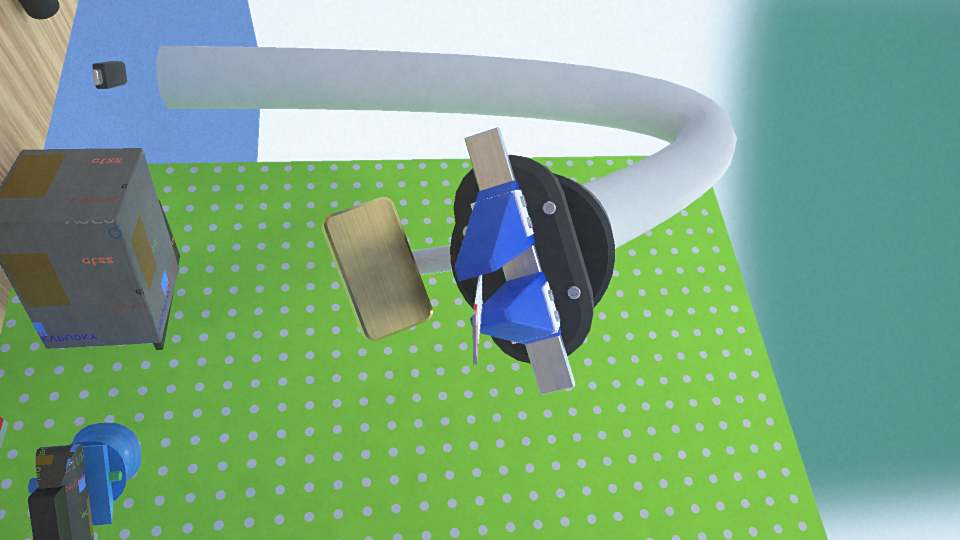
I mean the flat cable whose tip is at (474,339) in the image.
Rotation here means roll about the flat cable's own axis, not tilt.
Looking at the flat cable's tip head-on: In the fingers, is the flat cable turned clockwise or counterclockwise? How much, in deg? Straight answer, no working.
Clockwise, 16°
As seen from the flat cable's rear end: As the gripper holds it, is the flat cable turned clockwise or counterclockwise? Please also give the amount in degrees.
Counterclockwise, 16°
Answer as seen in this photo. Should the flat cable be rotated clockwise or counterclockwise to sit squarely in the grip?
Counterclockwise
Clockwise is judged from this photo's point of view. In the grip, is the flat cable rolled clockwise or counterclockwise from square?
Clockwise
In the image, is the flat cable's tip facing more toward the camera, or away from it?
Toward
